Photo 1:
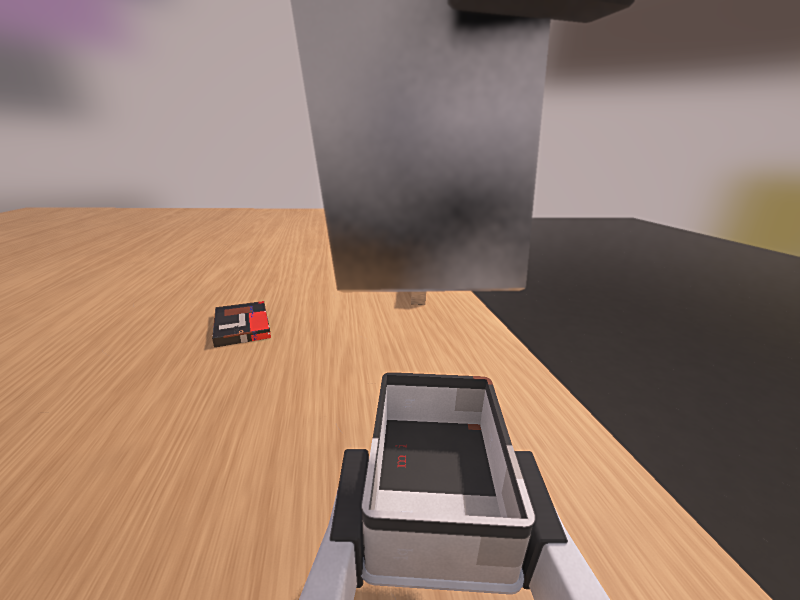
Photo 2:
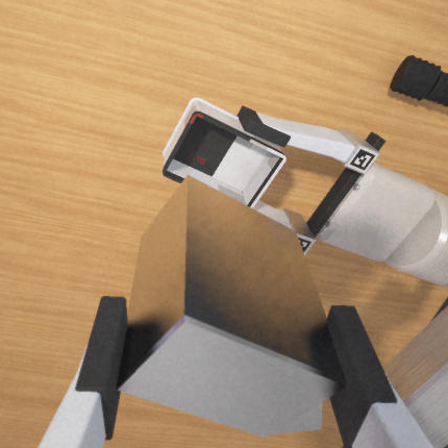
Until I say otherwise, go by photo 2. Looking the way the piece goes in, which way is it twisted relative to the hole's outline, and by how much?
Clockwise, 5°
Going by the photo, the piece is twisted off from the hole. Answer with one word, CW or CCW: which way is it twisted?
CW
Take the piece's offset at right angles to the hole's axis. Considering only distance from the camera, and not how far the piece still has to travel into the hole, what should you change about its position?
Move it closer to the camera
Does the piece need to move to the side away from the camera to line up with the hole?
No
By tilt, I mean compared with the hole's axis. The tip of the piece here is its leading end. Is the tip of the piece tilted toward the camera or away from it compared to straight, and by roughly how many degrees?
Toward the camera, 5°
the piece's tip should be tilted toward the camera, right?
no
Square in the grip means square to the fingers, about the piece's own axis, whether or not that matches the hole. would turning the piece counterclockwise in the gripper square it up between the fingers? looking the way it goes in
yes
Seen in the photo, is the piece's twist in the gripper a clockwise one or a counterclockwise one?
It's a clockwise twist.
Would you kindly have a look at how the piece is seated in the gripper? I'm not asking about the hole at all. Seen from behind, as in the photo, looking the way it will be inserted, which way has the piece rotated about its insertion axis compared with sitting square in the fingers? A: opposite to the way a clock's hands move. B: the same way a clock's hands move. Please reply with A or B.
B
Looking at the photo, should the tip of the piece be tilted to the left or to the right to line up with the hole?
To the left.
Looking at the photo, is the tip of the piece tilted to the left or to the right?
To the right.
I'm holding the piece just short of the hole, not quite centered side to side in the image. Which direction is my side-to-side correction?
Rightward.
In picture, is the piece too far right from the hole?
No
